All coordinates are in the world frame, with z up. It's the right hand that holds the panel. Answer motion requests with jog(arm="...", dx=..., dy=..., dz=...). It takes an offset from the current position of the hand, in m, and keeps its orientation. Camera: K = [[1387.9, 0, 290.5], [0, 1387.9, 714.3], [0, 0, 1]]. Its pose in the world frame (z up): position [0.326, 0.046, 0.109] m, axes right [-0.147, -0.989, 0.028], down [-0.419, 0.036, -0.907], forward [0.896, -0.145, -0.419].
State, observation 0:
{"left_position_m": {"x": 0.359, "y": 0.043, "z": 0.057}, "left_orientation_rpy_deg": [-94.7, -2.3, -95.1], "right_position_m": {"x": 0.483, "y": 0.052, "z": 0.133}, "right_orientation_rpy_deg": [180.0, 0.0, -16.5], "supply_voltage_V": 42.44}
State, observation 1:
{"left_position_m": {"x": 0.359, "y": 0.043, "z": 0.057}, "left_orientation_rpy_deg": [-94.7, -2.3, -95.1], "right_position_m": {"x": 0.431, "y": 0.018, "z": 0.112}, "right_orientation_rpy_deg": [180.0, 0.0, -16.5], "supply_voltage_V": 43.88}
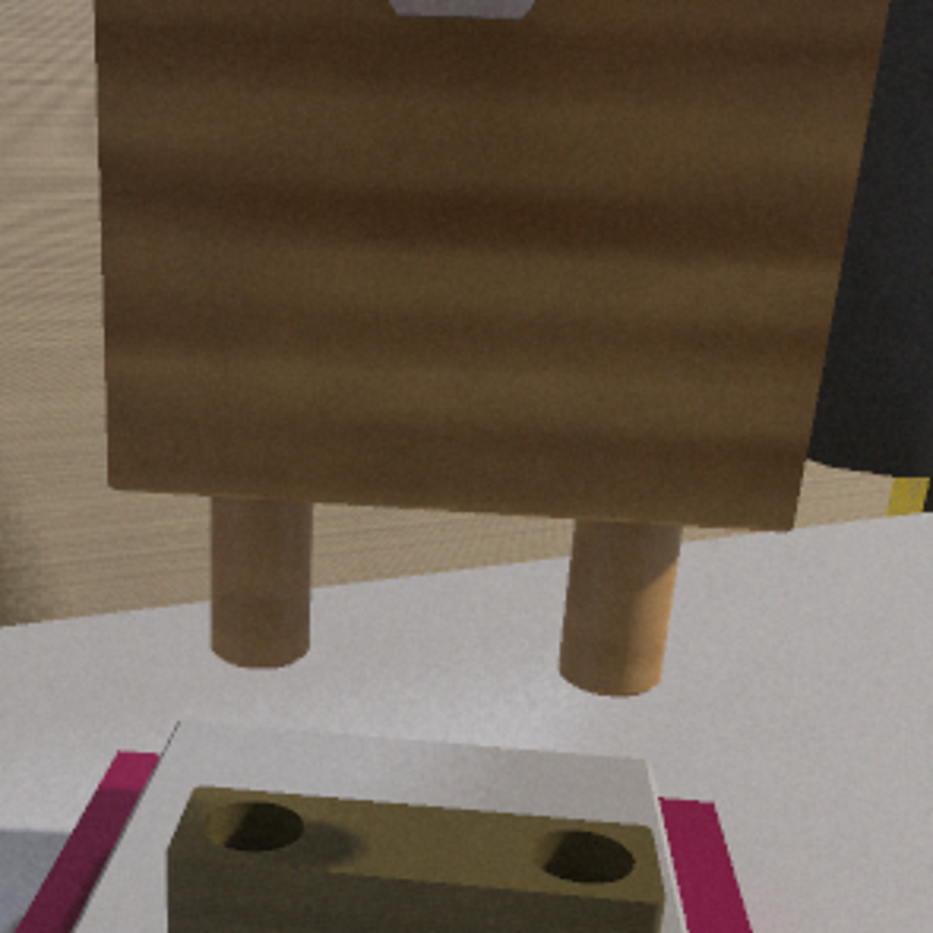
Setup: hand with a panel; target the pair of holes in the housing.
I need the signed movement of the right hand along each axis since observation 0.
{"x": -0.052, "y": -0.034, "z": -0.021}

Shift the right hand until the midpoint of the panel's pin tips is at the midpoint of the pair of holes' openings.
jog(arm="right", dx=0.000, dy=0.000, dz=-0.017)
